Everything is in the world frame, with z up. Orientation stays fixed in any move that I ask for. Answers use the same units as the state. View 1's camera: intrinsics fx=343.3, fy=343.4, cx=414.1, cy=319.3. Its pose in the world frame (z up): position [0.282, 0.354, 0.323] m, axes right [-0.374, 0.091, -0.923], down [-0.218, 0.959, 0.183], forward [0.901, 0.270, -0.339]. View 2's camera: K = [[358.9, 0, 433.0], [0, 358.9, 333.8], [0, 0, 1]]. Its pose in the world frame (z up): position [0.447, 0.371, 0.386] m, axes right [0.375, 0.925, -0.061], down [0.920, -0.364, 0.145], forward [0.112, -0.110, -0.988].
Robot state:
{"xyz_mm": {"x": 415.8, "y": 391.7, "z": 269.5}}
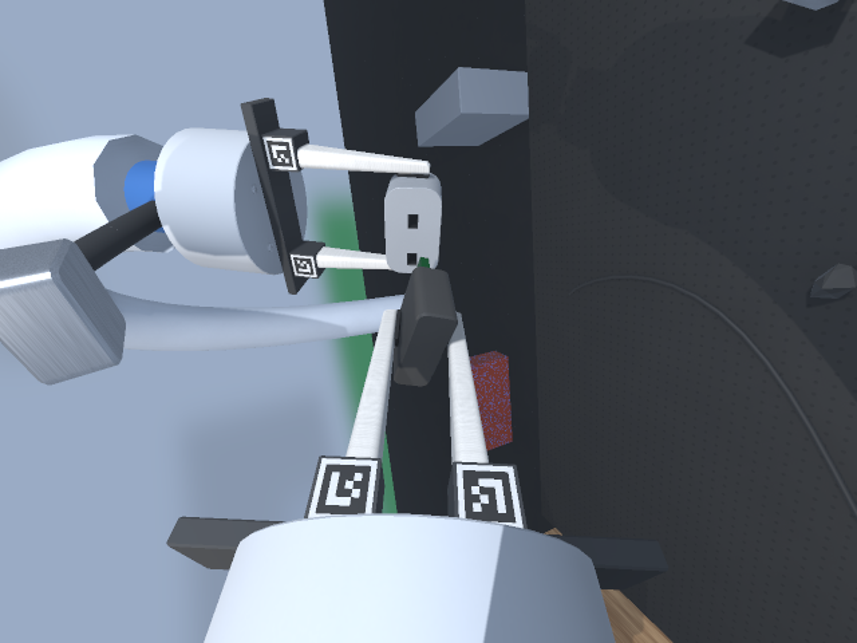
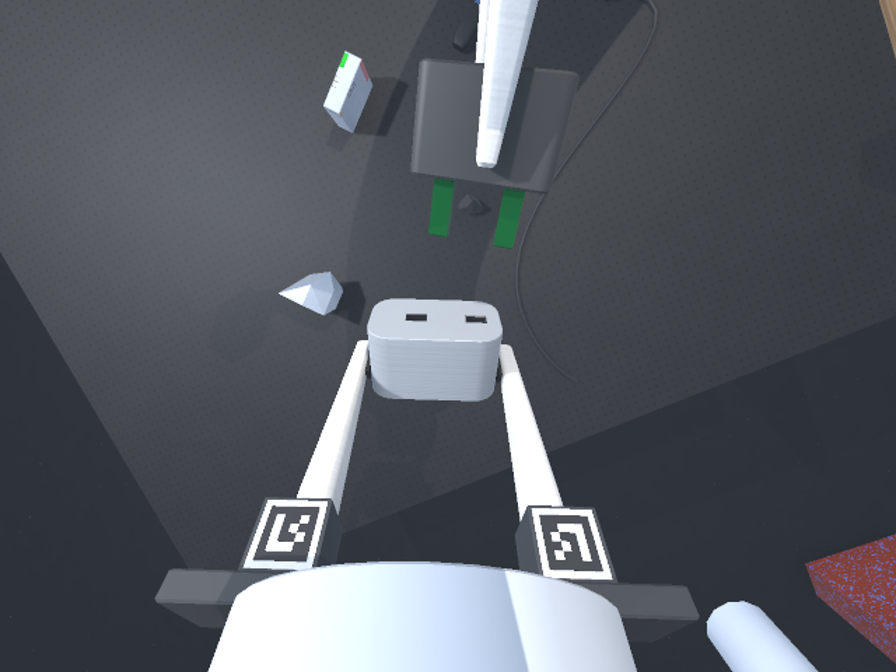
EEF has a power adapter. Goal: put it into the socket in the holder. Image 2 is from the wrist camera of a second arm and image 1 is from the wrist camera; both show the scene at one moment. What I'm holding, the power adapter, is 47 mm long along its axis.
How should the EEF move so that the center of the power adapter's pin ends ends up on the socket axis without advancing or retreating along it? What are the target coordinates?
{"x": 414.3, "y": 385.0, "z": 272.7}
